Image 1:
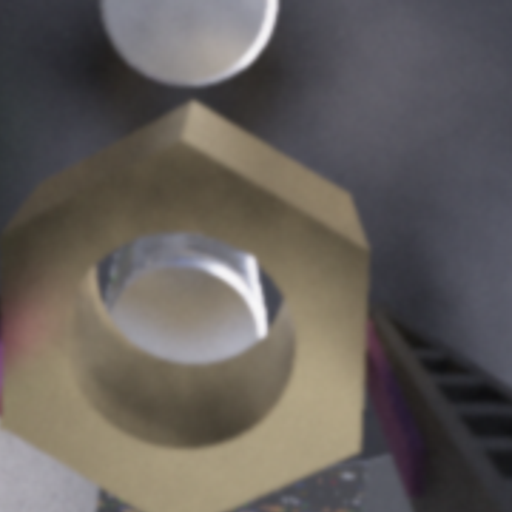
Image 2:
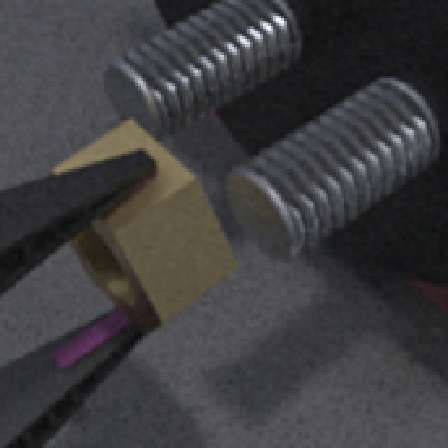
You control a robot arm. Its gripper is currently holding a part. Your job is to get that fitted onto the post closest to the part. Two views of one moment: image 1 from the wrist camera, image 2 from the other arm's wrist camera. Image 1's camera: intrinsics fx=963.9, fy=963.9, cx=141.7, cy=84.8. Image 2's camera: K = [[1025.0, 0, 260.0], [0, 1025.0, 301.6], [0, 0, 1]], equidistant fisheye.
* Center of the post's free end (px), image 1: (183, 338)
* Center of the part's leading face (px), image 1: (190, 272)
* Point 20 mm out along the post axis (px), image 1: (182, 411)
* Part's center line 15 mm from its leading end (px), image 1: (182, 322)
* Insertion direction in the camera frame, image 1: [0.05, -0.18, 0.98]
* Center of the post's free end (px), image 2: (258, 218)
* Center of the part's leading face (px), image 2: (175, 205)
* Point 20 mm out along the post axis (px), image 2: (184, 267)
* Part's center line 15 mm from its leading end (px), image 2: (120, 243)
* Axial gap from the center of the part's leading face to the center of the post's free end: 11 mm
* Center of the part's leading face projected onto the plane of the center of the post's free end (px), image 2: (216, 179)
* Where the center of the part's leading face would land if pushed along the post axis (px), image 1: (190, 242)
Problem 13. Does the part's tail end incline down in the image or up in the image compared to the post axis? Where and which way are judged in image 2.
Down
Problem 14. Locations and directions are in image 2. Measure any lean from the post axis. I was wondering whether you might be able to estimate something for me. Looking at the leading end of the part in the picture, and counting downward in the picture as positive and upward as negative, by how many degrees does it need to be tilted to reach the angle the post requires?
+2°
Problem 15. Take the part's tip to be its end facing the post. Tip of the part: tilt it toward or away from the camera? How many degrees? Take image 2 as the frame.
Away, 3°
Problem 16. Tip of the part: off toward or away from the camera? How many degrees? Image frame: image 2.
Toward, 3°
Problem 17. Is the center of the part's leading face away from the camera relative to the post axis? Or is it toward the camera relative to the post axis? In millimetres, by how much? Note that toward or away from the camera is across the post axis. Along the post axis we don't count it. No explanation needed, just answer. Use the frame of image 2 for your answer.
Away, 7 mm
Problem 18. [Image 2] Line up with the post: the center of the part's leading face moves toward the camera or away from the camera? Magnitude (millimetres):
Toward, 7 mm
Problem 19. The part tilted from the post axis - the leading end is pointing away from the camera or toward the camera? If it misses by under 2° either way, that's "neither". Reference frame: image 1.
neither
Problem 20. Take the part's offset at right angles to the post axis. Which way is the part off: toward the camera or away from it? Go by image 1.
Toward the camera, 14 mm.
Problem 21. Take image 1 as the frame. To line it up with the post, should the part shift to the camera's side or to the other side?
the other side
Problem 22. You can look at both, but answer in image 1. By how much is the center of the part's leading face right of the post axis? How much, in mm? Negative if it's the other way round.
1
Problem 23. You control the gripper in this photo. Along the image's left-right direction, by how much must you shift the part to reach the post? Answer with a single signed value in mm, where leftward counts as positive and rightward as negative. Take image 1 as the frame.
+1 mm
